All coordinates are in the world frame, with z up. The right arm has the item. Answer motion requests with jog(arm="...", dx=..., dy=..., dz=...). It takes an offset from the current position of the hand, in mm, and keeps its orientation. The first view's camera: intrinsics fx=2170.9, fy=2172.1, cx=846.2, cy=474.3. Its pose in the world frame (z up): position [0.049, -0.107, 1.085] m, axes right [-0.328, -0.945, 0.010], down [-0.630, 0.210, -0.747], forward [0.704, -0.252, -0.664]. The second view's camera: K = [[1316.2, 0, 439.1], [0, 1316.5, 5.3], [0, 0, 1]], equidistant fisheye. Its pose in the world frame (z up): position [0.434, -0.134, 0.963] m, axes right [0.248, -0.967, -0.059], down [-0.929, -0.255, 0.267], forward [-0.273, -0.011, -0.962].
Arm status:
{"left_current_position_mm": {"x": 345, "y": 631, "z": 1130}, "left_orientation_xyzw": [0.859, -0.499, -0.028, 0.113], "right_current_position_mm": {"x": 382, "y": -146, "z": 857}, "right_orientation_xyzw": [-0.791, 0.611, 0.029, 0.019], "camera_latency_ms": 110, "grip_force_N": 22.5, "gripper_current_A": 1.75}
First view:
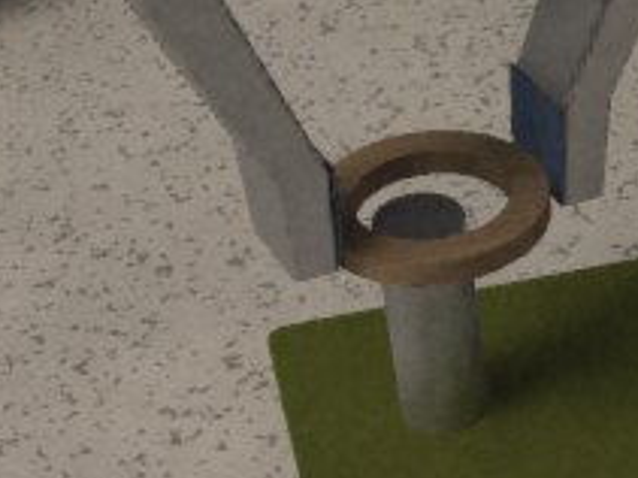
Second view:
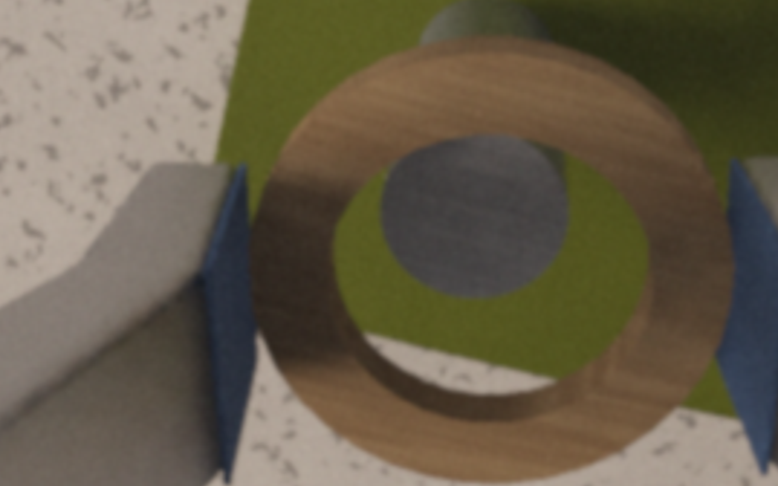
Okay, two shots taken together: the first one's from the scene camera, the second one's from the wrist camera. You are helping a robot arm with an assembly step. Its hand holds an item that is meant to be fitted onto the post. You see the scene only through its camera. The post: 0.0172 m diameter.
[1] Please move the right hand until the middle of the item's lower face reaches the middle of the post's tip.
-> jog(arm="right", dx=3, dy=2, dz=-2)
